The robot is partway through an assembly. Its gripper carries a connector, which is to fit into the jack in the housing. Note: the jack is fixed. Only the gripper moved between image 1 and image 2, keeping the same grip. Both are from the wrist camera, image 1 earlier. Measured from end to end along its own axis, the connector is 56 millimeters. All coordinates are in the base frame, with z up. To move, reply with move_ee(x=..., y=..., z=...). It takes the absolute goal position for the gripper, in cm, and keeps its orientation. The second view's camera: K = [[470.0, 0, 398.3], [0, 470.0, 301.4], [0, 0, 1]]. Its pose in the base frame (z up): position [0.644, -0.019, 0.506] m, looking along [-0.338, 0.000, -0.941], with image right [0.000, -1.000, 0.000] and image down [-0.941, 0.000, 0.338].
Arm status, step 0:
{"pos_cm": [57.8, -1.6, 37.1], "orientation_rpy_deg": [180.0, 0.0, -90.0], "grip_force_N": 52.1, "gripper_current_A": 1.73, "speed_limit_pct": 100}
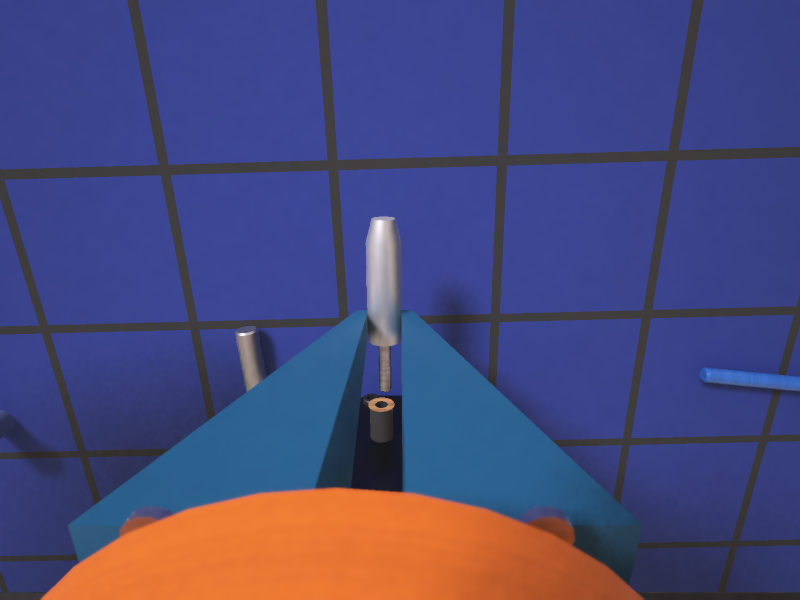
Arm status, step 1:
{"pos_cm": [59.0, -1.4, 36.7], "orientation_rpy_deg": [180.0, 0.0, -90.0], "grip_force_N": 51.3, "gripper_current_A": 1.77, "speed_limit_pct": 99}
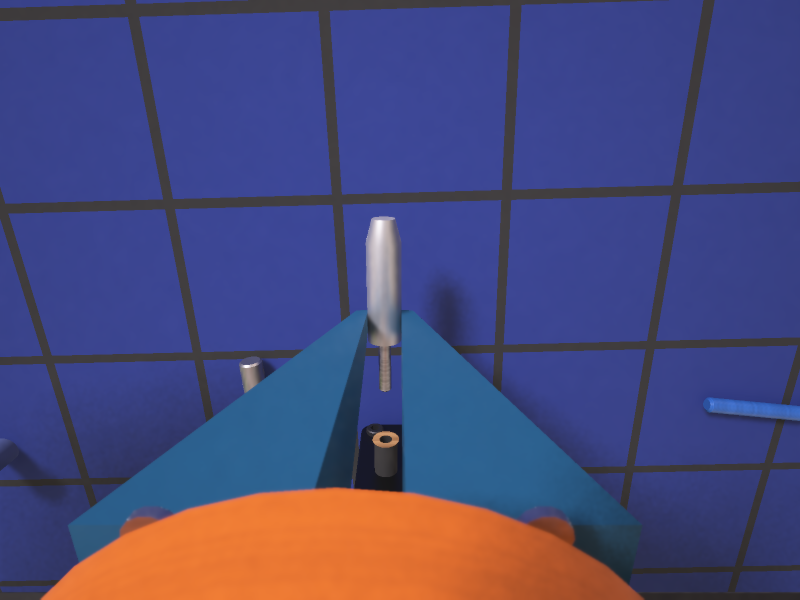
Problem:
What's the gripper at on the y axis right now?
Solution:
-1.4 cm
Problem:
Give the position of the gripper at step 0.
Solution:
[57.8, -1.6, 37.1]
